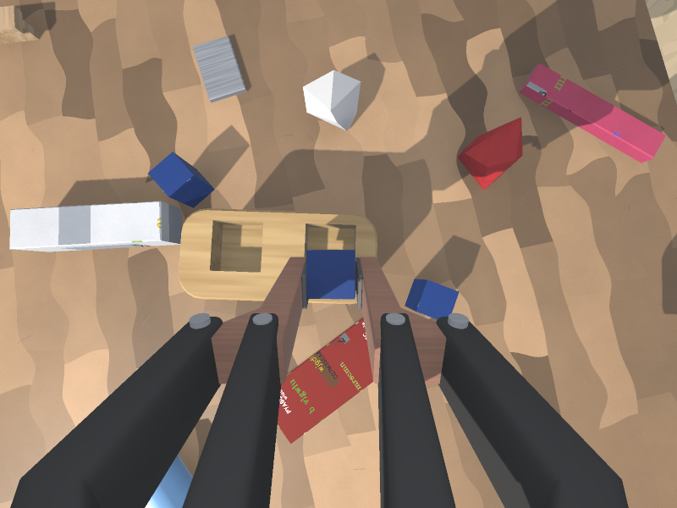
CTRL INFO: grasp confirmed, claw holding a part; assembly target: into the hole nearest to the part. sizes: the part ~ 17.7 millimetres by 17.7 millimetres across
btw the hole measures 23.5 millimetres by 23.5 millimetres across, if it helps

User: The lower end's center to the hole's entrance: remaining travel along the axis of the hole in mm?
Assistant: Hard to tell from nearly end-on: about 0 to 14 mm. A side view would help.
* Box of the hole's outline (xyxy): [303, 223, 356, 275]
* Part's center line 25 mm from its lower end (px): [330, 274]
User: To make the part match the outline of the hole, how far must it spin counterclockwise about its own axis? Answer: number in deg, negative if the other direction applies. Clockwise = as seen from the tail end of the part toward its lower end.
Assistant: -2.0
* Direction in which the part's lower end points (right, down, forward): [0.07, -0.02, 1.00]
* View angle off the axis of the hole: 4.9°
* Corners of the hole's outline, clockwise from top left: [305, 223], [356, 225], [354, 275], [303, 273]
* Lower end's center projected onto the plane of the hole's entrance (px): [335, 269]
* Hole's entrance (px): [329, 249]
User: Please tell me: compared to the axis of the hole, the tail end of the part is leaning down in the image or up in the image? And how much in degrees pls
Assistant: Down, 4.8°
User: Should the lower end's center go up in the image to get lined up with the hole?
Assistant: Yes
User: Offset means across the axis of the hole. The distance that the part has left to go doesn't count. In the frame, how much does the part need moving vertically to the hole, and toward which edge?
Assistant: 9.2 mm, toward the top edge
